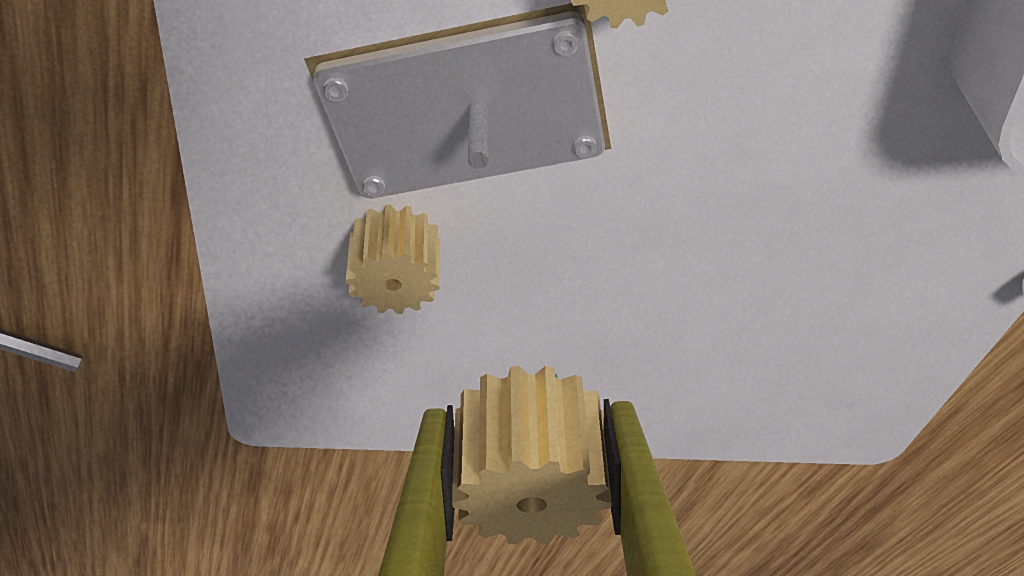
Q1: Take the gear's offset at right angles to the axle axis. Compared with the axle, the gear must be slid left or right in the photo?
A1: Left
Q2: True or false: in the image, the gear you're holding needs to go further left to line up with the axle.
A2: True
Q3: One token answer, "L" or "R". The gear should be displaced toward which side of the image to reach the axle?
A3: L
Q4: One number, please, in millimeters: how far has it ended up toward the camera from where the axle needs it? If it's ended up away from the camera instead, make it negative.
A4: -4 mm
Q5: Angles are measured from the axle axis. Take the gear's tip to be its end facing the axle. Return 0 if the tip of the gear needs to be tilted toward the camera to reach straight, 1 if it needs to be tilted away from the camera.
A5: 1
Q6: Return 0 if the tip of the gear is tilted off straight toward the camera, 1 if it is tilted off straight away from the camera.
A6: 0
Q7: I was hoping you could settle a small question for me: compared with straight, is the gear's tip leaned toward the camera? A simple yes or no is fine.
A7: Yes
